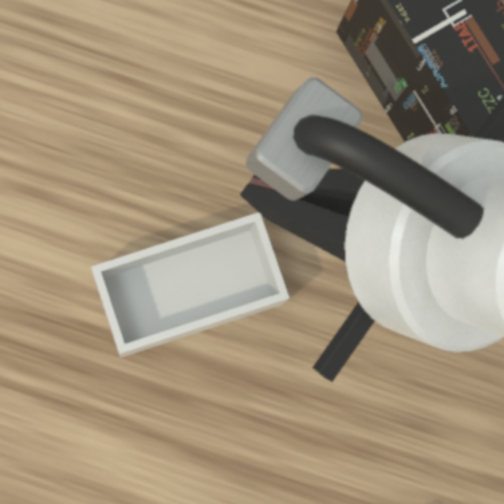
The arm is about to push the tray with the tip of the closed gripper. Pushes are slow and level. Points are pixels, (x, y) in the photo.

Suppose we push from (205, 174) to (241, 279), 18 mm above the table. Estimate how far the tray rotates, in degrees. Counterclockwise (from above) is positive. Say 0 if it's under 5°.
-44
